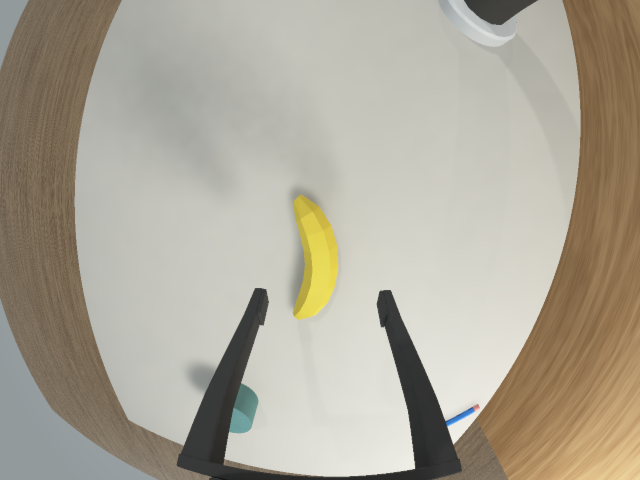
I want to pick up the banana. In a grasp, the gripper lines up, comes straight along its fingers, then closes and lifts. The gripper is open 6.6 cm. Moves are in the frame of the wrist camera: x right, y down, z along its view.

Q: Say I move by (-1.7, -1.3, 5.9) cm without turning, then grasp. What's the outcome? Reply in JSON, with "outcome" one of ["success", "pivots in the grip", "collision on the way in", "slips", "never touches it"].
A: {"outcome": "success"}

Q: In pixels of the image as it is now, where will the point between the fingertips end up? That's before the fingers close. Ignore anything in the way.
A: (301, 264)

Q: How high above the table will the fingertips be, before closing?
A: 1.0 cm
